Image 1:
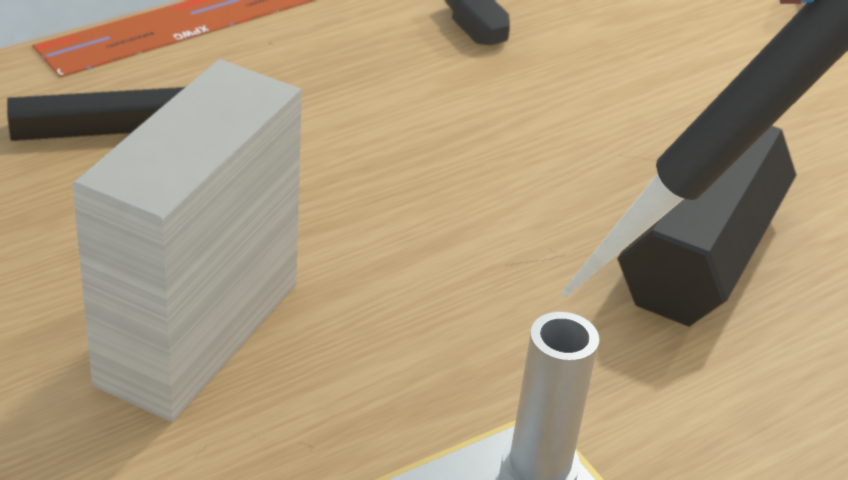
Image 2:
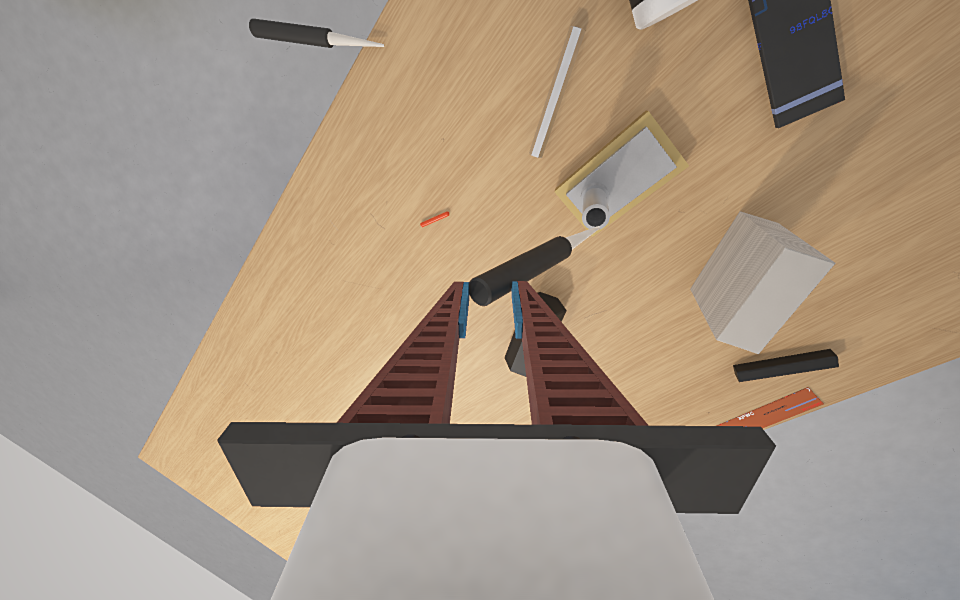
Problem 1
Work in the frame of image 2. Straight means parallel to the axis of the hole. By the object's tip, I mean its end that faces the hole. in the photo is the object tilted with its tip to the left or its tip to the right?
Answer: right

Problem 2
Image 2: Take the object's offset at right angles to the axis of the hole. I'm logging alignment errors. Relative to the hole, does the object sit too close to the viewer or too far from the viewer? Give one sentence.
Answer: It sits too far from the viewer.

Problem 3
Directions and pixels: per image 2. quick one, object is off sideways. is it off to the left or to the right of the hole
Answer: to the right

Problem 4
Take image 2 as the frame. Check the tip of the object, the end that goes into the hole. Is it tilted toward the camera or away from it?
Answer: Away from it

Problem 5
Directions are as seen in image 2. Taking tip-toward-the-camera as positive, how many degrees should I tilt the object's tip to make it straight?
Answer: 6 degrees
